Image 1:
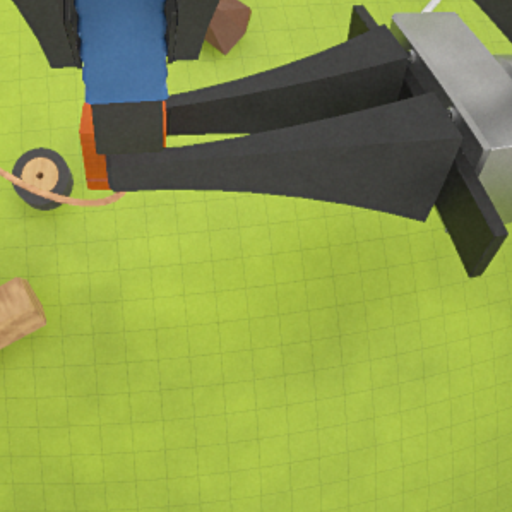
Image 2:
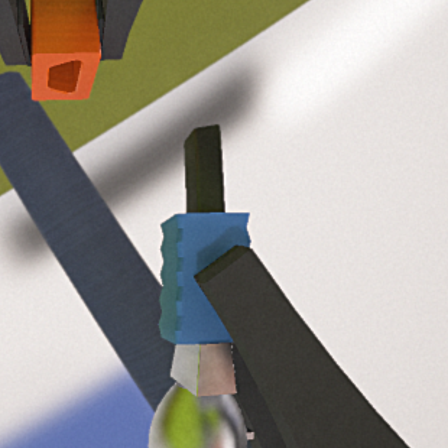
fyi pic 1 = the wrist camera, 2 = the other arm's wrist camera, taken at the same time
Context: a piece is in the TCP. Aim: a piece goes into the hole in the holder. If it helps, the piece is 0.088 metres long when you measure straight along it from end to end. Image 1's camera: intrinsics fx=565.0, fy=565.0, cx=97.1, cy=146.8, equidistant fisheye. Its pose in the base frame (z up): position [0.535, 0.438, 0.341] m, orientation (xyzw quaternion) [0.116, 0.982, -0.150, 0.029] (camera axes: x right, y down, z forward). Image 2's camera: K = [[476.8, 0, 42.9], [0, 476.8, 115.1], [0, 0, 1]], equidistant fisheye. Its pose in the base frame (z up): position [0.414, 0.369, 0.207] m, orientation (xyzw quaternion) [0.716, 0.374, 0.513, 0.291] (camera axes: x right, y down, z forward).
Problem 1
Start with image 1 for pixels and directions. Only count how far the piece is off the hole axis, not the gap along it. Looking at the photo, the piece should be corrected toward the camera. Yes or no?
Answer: No
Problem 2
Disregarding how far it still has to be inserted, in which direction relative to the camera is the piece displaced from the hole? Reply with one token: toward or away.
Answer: toward
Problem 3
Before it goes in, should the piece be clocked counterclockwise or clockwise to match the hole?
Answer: clockwise
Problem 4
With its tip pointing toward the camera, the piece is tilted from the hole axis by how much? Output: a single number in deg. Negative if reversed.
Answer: +5
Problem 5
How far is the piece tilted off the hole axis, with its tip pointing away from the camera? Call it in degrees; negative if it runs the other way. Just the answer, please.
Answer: -5
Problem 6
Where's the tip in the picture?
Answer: (129,147)
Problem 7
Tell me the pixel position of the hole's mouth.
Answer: (123,116)
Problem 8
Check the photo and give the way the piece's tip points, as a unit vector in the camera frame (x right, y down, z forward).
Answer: [0.08, 0.77, 0.63]
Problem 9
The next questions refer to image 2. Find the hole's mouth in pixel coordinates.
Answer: (63,78)
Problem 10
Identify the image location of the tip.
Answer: (199,135)
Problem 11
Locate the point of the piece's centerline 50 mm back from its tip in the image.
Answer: (202,343)
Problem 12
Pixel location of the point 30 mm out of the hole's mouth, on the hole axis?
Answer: (69,194)
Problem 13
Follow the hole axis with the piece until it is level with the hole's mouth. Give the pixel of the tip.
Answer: (189,71)
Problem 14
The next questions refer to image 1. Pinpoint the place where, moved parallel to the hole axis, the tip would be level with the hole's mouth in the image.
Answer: (132,190)
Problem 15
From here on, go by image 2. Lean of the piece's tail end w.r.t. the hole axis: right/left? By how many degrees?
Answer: Left, 5°
